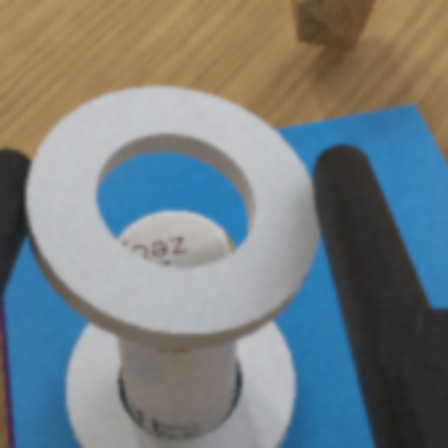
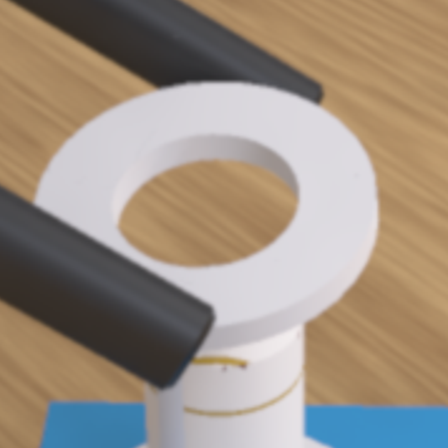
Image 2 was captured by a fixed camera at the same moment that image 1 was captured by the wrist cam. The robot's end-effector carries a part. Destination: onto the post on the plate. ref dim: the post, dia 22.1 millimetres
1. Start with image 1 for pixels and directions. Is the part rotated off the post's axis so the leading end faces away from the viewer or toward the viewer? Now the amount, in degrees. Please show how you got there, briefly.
Leading end at (171, 215)
10 mm back along its center line: (182, 176)
If it were straight, that would be at (168, 174)
The difference has a component of 1.6 px toward the viewer
At about 5.35 px/mm, that's 1.6 / 5.35 = 0.3 mm
Its tail end leans asin(0.3 / 10) = 2° that way, so its leading end points away from the viewer
Answer: 2 degrees away
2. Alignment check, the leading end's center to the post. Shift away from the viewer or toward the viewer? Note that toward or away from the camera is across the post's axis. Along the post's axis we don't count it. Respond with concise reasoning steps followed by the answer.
Image 1: leading end at (171, 215), post at (172, 258)
Image 2: leading end at (210, 224), post at (222, 304)
Let g be the gap along the axis, d the offset away from image 1's camera, and s the offset to the right in image 1
s ≈ 0.3 mm
In image 1 it looks 6.6 mm out along the axis: 0.55 g + 0.83 d = 6.6
In image 2 it looks 10.9 mm out along the axis: 0.79 g - 0.14 d - 0.6 s = 10.9
Solving: g = 13.8 mm, d = -1.2 mm
Answer: Away
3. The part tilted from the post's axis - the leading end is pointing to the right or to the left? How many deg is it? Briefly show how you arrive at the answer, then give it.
Leading end at (171, 215)
10 mm back along its center line: (182, 176)
If it were straight, that would be at (168, 174)
The difference has a component of 13.2 px to the right
At about 6.75 px/mm, that's 13.2 / 6.75 = 2.0 mm
Its tail end leans asin(2.0 / 10) = 12° that way, so its leading end points to the left
Answer: 12 degrees left
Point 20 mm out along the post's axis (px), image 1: (167, 184)
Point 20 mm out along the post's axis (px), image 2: (218, 186)
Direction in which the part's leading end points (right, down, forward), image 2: [-0.05, 0.68, 0.73]
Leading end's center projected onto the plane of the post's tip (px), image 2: (212, 305)
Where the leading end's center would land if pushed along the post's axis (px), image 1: (174, 265)
